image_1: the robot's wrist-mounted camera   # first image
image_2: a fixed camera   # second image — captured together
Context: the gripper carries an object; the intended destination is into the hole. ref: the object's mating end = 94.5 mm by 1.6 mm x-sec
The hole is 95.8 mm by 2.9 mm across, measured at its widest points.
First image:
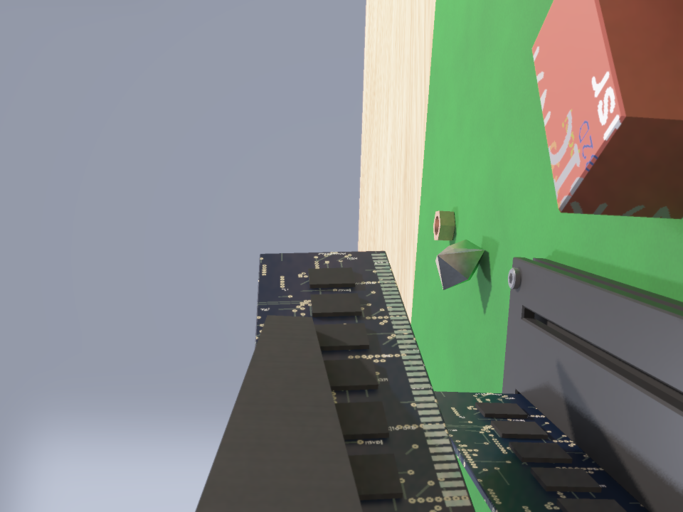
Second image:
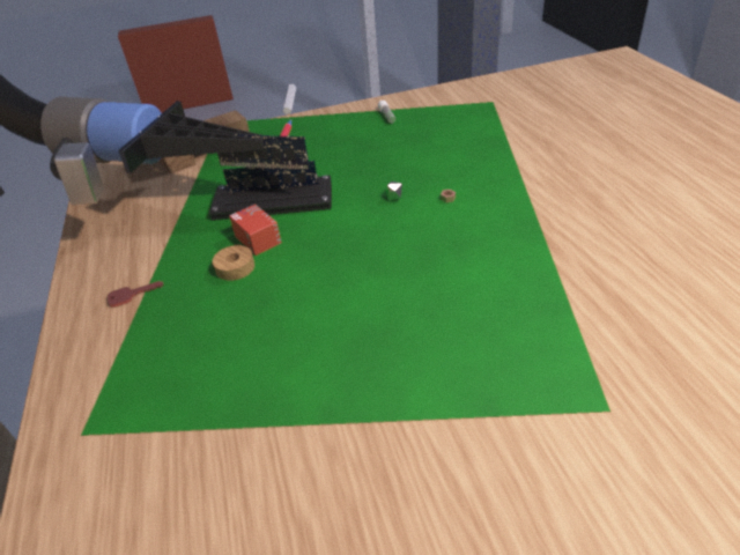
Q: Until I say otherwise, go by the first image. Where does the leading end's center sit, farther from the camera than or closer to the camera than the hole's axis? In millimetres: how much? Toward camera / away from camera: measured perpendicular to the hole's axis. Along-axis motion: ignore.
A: 0.0 mm
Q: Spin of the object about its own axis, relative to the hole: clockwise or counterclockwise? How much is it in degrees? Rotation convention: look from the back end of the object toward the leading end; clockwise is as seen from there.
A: Clockwise, 17°
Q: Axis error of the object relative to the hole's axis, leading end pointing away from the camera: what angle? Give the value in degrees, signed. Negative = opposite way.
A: -1
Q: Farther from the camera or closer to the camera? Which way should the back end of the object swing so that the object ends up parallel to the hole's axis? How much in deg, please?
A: Closer, 1°
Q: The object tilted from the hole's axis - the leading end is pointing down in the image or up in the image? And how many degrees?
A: Up, 4°
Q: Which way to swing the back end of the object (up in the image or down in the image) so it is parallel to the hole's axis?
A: Up
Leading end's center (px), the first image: [417, 346]
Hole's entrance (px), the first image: [597, 355]
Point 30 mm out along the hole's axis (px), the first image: [454, 350]
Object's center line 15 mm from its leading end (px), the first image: [343, 349]
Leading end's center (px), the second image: [264, 167]
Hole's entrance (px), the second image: [271, 199]
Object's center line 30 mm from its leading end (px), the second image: [258, 138]
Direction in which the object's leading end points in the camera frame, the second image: [0.09, 0.80, 0.59]
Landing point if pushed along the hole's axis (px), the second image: [271, 199]
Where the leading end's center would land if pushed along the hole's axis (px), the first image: [597, 353]
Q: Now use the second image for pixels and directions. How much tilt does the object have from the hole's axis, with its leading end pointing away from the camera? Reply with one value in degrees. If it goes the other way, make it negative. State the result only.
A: -4
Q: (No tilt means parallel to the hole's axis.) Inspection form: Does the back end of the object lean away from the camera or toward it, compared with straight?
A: The back end leans 4° away from the camera.
